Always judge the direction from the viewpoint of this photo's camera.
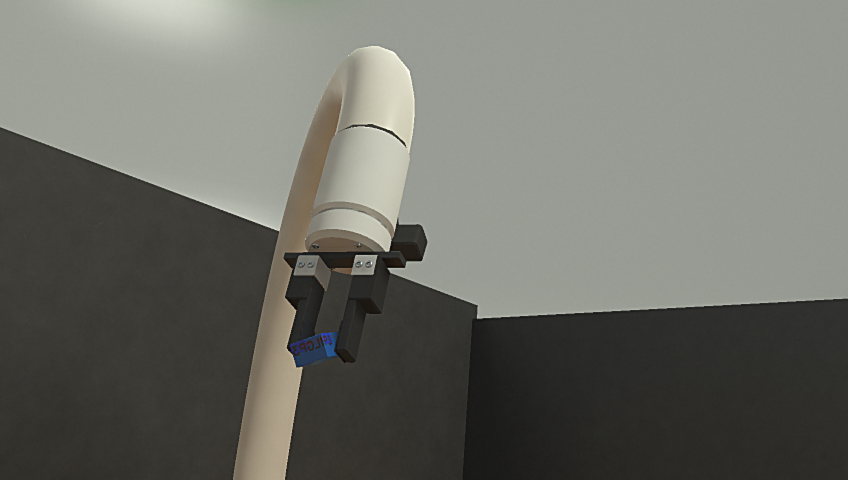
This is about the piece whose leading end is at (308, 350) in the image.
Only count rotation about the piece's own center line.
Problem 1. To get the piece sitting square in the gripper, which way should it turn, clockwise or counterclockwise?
clockwise
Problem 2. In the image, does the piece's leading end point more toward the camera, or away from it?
toward
